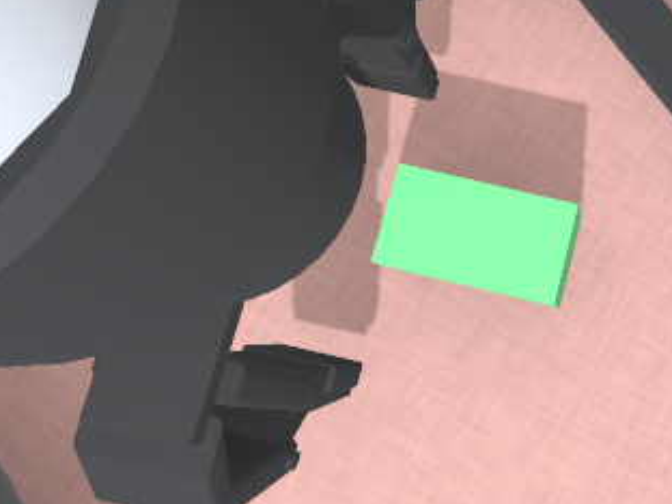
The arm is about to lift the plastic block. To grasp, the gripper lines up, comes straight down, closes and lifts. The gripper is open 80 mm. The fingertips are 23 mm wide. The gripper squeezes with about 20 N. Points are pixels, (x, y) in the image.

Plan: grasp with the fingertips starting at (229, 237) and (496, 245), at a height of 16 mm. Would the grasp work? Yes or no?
No
